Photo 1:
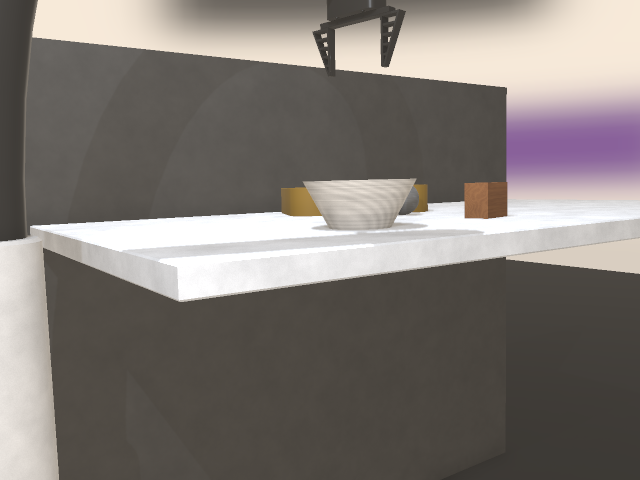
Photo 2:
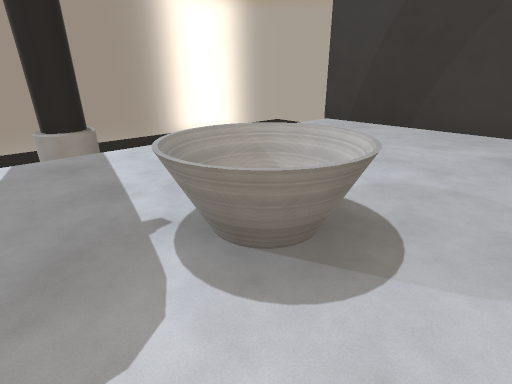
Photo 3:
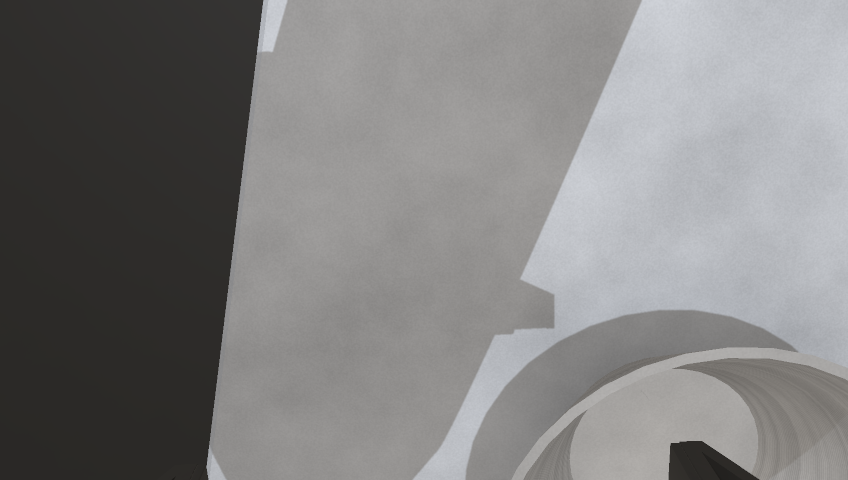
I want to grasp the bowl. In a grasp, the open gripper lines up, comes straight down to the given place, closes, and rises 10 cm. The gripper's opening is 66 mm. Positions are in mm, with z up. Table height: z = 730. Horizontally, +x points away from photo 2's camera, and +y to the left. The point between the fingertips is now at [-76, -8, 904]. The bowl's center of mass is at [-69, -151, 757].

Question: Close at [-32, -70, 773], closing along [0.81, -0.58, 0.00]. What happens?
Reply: The fingers miss it, and close on air.
